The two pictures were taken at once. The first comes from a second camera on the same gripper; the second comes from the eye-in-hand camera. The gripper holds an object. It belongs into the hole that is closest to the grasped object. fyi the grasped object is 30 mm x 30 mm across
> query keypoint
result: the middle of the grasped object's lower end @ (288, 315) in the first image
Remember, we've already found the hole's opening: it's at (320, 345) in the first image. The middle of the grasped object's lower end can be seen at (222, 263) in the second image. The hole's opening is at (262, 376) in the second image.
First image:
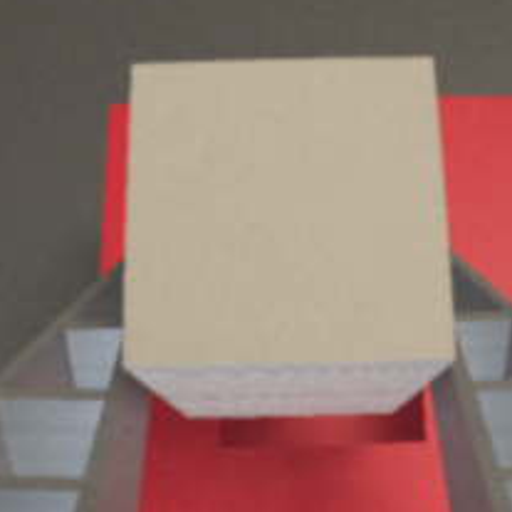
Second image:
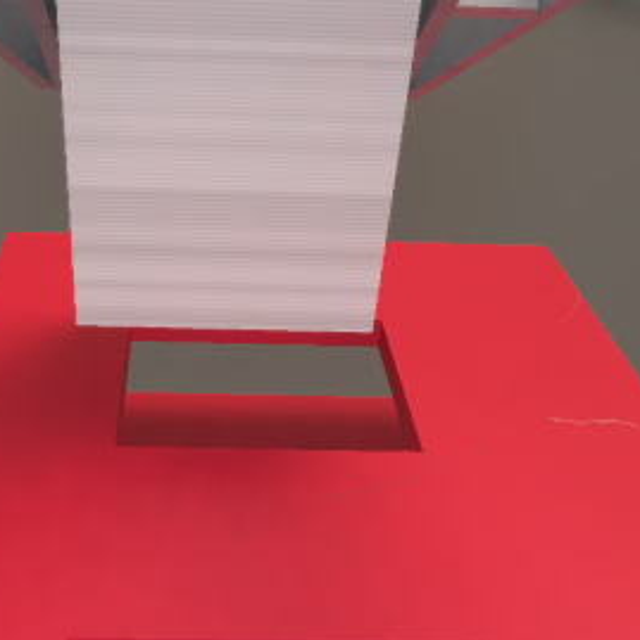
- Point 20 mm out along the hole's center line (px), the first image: (324, 314)
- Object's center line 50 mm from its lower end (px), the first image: (286, 218)
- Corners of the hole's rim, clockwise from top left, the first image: (219, 251), (414, 247), (426, 441), (219, 447)
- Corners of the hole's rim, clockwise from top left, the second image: (131, 314), (381, 320), (423, 452), (114, 446)
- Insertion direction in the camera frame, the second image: [-0.03, 0.79, 0.62]
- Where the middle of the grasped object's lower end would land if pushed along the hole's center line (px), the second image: (219, 368)
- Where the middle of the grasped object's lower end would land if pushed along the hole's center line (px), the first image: (288, 335)

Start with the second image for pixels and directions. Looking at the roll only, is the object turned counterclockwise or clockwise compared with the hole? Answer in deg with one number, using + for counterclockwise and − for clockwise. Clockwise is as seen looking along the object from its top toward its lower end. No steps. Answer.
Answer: 0.0

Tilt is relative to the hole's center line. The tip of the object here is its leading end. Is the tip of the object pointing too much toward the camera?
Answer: No

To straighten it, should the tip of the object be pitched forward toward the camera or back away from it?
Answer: The tip should be pitched forward toward the camera.

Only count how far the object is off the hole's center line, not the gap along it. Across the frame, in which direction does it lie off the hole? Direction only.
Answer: left

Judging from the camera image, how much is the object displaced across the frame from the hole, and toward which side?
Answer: 5.2 mm toward the left

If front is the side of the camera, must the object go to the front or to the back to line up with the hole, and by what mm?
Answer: To the front, 1.4 mm.

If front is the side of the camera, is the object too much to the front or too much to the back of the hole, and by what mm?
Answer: Too much to the back, 1.4 mm.

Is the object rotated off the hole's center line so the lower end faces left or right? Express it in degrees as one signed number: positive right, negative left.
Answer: -0.3
